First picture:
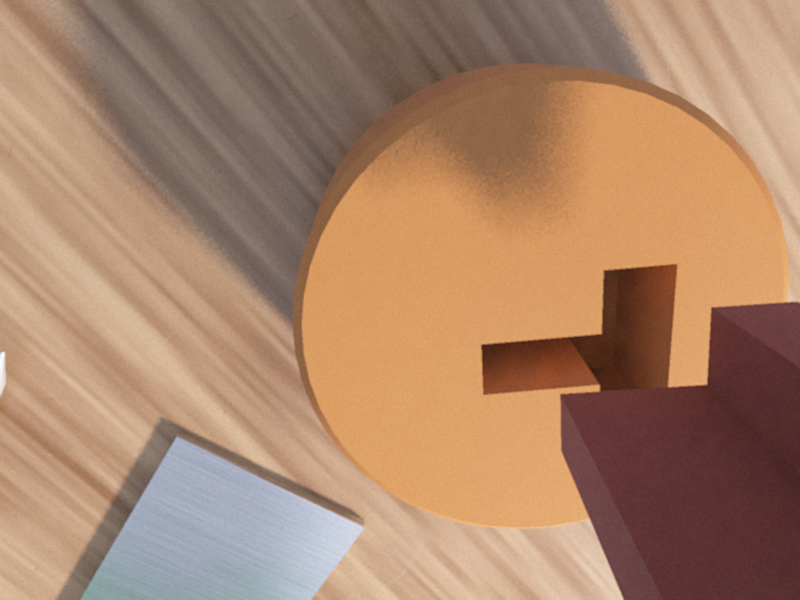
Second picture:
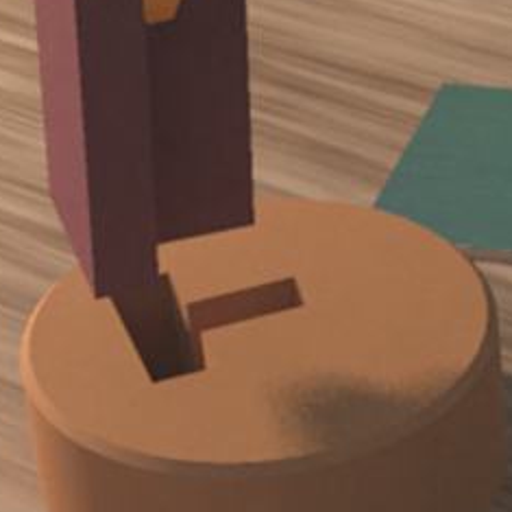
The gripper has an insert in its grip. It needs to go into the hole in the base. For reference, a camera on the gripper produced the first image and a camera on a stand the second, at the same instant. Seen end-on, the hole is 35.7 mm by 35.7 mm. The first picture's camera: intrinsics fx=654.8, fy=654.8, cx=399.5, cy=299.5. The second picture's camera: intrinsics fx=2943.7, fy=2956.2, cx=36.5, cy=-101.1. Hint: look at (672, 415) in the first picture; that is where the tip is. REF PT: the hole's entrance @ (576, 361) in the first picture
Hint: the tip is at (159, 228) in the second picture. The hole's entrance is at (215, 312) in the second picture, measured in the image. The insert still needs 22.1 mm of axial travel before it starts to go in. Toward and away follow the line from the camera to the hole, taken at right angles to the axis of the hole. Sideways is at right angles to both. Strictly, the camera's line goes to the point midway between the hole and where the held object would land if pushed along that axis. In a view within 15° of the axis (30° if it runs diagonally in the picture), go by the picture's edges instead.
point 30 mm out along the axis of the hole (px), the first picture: (635, 454)
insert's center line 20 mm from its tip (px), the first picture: (731, 486)
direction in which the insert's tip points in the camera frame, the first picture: [0.02, -0.28, 0.96]
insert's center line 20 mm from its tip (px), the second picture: (154, 141)
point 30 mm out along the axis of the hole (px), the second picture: (198, 180)
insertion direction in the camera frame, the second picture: [0.14, 0.89, 0.43]
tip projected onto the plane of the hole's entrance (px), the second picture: (173, 325)
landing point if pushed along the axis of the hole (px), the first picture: (623, 354)
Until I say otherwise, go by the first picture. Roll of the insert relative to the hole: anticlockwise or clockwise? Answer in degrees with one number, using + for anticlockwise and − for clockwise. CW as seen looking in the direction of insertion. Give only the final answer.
0
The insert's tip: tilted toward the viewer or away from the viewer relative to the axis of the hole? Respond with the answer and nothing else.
away
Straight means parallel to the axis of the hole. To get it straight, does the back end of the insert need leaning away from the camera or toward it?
Away from the camera
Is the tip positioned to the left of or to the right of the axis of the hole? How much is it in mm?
right, 7.8 mm
